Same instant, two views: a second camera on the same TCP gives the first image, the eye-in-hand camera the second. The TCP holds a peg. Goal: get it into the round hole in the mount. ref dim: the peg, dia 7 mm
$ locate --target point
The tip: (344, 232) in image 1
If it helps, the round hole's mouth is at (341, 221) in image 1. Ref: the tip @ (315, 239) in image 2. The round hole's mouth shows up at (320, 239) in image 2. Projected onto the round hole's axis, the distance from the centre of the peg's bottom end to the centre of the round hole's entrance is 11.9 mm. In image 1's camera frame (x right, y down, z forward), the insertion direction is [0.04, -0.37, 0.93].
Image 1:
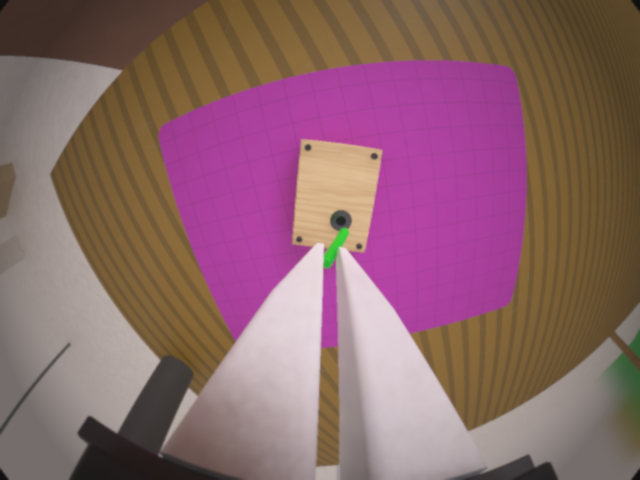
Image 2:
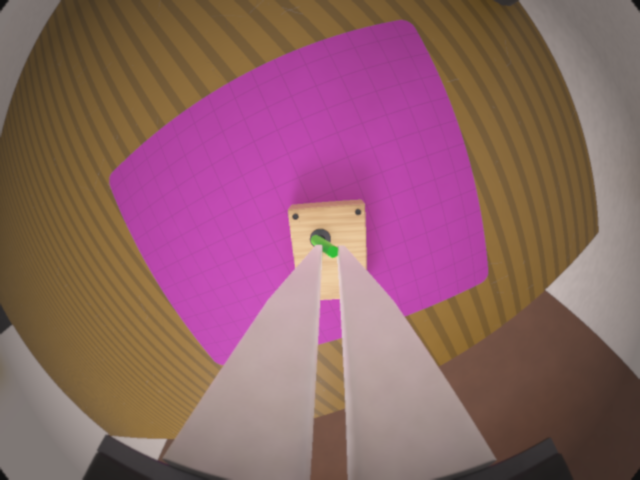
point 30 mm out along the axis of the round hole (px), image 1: (343, 235)
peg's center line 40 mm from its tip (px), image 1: (326, 262)
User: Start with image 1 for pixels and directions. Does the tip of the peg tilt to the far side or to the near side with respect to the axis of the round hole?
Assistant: near side
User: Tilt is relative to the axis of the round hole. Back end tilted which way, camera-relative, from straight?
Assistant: Away from the camera.
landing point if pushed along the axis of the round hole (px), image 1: (343, 226)
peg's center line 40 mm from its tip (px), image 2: (332, 251)
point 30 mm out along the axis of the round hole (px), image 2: (318, 254)
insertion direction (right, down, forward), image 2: [0.03, -0.33, 0.94]
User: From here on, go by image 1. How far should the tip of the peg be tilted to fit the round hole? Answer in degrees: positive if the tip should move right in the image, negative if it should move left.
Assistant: -19°
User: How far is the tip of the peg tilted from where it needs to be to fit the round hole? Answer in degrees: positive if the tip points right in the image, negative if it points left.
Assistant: +19°
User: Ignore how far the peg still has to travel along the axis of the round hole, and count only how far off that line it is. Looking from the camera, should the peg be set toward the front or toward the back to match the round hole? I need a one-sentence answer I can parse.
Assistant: It should be set toward the front.
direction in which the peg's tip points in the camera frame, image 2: [-0.25, -0.16, 0.95]
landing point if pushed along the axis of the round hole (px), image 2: (316, 234)
